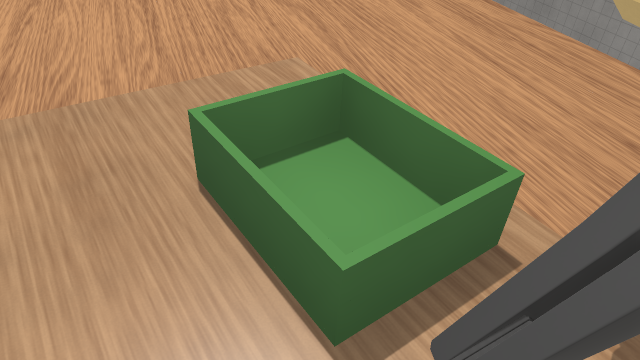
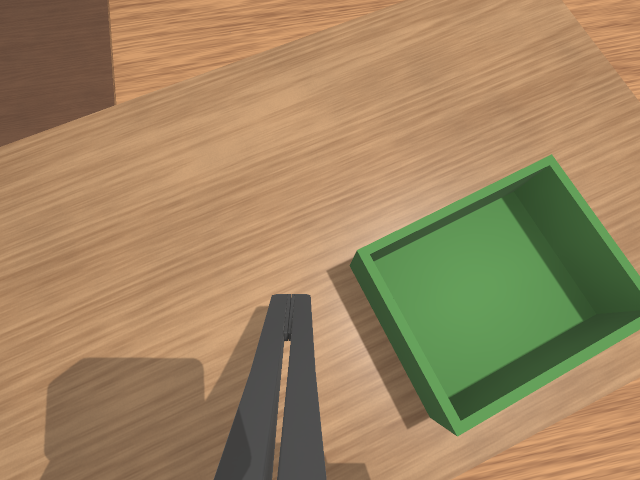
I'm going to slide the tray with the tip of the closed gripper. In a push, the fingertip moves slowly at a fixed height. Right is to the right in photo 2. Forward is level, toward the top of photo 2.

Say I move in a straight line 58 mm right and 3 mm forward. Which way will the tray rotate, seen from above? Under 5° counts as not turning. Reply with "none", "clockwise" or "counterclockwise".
none
